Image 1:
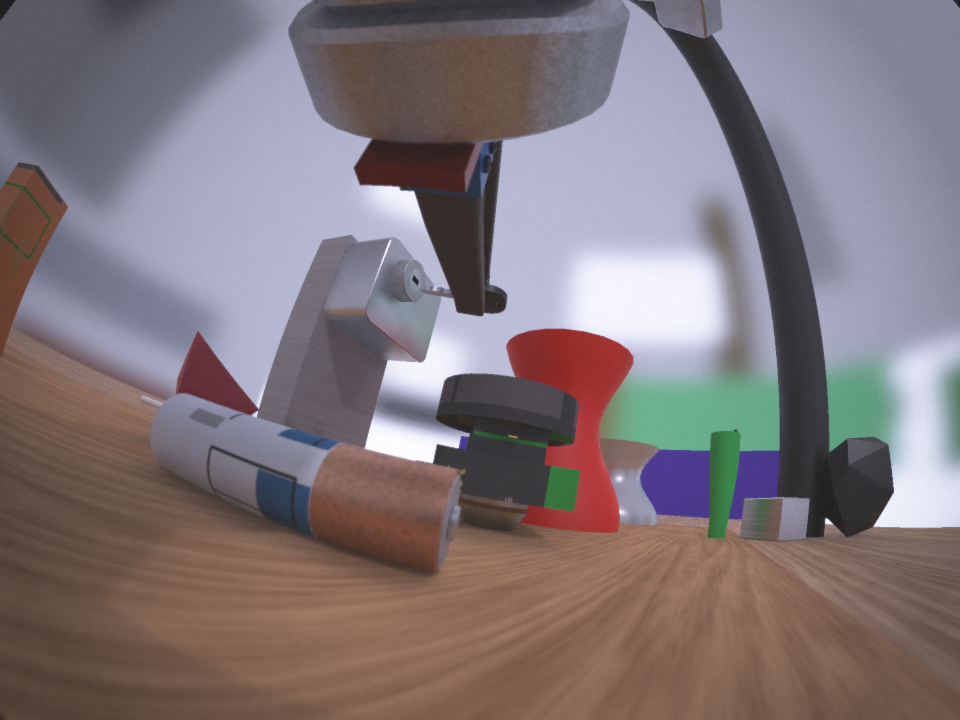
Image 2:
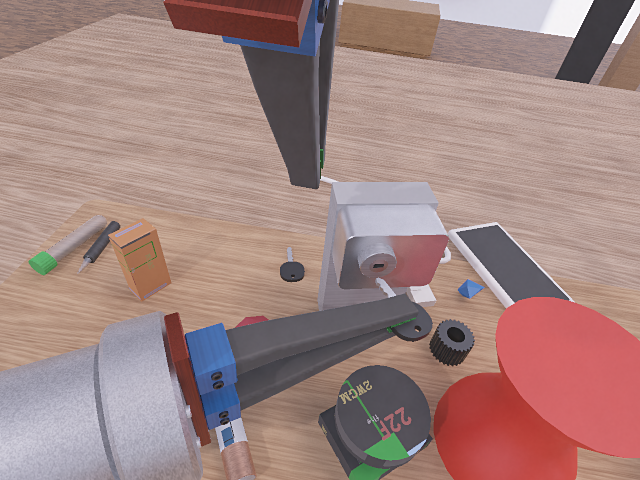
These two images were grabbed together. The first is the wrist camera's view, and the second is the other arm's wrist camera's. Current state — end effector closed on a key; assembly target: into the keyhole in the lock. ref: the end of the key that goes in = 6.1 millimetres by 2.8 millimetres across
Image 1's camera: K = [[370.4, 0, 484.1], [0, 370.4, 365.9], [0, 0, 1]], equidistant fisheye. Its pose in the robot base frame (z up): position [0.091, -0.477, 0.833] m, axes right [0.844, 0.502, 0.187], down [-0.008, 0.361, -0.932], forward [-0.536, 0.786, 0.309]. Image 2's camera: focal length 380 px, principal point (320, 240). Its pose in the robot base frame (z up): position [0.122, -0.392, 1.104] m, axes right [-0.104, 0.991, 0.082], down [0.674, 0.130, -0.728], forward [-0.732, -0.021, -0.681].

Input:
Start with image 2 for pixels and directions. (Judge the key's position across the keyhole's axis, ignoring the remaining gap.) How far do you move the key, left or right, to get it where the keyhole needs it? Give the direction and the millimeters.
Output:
4 mm right
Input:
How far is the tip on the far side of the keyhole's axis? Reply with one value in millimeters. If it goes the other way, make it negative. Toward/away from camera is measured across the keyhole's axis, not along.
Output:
5
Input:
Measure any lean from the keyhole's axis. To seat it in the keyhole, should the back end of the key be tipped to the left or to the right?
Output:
left
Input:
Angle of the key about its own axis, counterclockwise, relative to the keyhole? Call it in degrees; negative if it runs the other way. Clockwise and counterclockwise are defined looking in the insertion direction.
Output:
-1
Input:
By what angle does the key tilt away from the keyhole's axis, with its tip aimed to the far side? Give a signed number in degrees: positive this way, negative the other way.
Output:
-7
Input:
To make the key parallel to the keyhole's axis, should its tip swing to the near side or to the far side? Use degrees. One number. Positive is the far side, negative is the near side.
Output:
7
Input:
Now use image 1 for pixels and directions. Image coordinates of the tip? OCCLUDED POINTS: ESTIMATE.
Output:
(421, 288)
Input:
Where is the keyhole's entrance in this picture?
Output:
(415, 280)
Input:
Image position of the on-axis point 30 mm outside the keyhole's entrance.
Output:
(465, 279)
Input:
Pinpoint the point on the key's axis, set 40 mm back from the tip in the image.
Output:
(495, 300)
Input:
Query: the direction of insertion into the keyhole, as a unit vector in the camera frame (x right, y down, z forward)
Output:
[-0.93, -0.07, 0.35]
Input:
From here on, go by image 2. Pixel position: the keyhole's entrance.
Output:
(378, 265)
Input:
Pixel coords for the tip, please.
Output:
(376, 279)
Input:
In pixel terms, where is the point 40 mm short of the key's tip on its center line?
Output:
(415, 328)
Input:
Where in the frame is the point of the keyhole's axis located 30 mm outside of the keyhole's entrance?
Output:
(390, 304)
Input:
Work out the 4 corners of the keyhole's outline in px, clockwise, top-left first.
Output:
(373, 264), (384, 263), (383, 267), (372, 267)
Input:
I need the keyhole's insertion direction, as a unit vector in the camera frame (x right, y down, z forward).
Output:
[-0.12, -0.69, 0.72]
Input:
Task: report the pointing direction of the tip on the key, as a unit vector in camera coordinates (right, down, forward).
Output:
[-0.45, -0.63, 0.63]
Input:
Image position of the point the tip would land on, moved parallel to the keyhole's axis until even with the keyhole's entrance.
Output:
(374, 272)
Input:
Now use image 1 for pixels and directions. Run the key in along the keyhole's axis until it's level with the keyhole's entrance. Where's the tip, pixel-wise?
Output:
(411, 288)
